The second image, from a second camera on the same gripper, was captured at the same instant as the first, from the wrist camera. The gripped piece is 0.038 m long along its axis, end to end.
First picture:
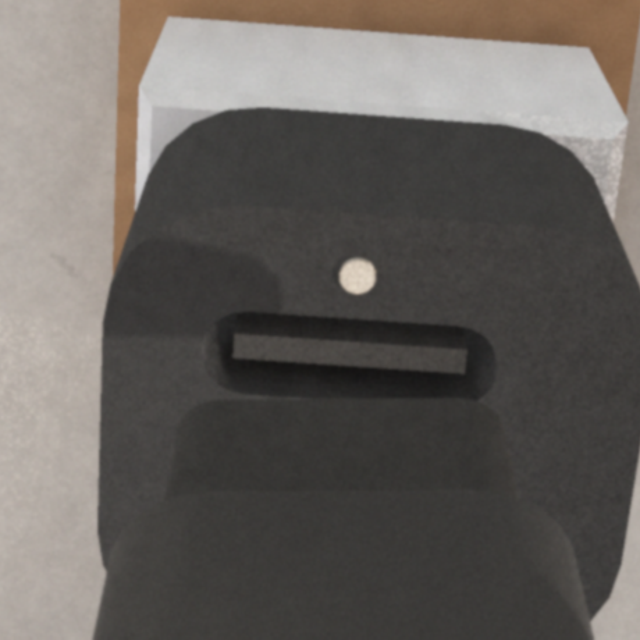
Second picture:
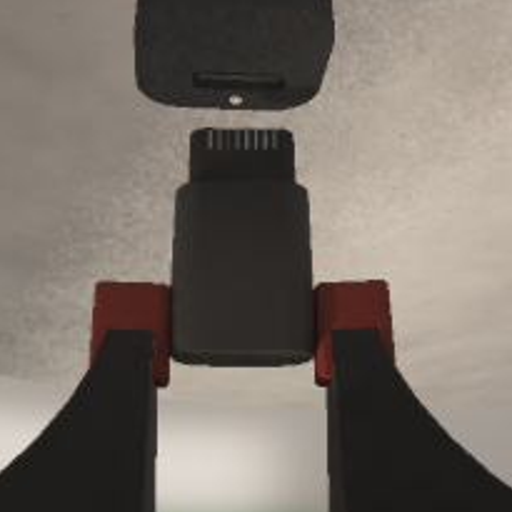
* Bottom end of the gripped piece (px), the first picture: [340, 439]
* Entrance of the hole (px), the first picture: [350, 360]
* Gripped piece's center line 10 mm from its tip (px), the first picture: [342, 565]
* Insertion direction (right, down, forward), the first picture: [0.00, -0.33, 0.94]
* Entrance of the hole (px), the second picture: [238, 81]
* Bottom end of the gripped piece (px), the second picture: [242, 135]
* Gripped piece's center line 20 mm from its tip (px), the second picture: [242, 247]
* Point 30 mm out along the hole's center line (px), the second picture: [239, 246]
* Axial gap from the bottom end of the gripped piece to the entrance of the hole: 10.1 mm
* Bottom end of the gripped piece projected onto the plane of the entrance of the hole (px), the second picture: [241, 84]
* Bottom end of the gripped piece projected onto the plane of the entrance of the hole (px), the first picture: [341, 346]

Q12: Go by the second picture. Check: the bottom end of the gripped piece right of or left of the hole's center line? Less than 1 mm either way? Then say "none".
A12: none

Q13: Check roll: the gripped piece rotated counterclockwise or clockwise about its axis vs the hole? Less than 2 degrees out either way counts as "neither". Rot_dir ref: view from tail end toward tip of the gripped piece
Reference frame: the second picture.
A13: Counterclockwise

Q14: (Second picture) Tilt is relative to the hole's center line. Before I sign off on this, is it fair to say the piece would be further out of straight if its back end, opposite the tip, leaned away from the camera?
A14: No

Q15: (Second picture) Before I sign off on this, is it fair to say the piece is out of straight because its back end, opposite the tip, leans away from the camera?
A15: No

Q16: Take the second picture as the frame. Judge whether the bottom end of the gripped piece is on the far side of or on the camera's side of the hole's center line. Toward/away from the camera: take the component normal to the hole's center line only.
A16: Far side

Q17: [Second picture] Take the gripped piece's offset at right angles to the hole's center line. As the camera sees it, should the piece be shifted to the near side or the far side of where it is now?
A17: the near side

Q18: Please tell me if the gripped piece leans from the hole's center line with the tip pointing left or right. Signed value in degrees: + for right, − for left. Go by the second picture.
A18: 1

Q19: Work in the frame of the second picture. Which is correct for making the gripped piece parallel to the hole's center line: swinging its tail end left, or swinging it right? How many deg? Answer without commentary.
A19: 1 degree right
